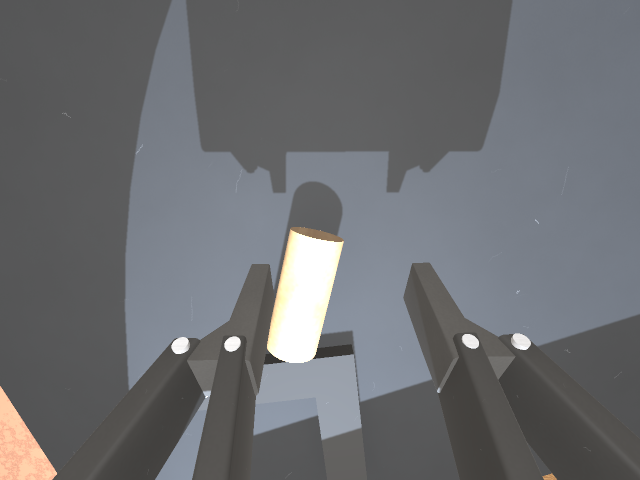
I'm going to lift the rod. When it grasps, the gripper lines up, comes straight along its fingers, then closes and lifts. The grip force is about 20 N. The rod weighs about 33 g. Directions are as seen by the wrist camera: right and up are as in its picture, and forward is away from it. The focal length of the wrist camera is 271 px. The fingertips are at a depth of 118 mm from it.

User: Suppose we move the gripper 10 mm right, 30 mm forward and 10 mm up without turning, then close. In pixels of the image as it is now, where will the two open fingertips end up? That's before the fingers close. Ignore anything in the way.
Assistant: (299, 256) and (407, 255)

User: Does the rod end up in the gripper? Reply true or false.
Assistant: false

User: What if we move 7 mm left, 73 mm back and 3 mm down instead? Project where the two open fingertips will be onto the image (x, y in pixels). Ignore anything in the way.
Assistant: (154, 373) and (506, 368)

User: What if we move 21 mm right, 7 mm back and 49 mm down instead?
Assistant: (320, 406) and (463, 404)
